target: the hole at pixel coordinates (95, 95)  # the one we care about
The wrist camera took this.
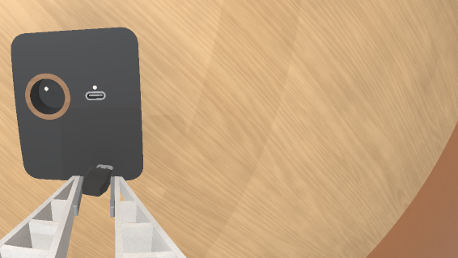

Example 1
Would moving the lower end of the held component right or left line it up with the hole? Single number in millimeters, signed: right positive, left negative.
-17

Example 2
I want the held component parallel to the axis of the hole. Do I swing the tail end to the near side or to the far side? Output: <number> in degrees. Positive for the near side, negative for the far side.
6.6

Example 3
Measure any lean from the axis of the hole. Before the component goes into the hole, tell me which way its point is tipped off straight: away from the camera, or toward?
Toward

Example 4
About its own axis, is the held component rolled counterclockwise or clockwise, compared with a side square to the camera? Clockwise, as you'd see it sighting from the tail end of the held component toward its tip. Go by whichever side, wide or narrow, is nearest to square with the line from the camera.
Counterclockwise

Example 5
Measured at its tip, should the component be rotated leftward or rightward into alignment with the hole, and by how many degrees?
Leftward, 8.0°

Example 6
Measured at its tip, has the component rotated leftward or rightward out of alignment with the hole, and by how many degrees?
Rightward, 8.0°

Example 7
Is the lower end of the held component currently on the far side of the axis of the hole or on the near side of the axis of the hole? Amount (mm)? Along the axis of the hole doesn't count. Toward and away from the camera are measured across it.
Far side, 34 mm

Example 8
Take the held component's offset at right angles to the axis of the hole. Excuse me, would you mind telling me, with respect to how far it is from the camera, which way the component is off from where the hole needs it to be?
Too far from the camera
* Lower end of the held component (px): [105, 166]
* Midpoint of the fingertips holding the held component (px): [97, 180]
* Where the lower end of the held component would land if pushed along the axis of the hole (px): [105, 165]
